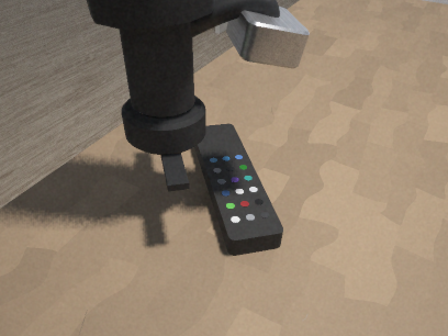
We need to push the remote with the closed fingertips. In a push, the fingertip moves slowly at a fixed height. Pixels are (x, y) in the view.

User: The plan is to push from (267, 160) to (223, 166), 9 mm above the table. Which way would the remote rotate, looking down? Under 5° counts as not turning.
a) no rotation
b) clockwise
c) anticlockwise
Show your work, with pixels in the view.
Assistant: In the view, it goes mostly left.
The center of mass is at (231, 179).
The push's line passes above the center of mass.
Pushing left, above the center of mass, turns it counterclockwise.
Answer: c
